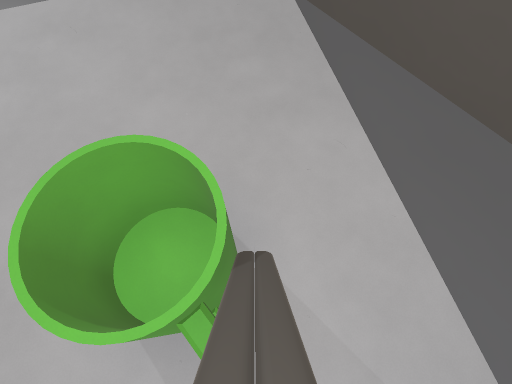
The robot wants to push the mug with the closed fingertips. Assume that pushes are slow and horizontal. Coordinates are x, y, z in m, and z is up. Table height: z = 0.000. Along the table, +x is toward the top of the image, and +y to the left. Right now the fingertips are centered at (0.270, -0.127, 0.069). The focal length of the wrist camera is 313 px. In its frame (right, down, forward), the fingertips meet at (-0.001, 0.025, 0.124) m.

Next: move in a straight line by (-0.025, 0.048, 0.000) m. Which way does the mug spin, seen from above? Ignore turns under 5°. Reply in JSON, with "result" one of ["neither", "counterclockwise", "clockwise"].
{"result": "clockwise"}

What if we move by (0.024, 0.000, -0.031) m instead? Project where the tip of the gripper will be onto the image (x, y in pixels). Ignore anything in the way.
(254, 221)

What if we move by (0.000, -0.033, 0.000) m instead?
(336, 255)

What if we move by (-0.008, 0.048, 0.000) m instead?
(129, 277)

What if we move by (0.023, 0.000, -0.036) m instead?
(254, 225)

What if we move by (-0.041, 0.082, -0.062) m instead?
(99, 354)

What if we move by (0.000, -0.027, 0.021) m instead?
(333, 243)

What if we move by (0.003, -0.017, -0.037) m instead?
(288, 264)
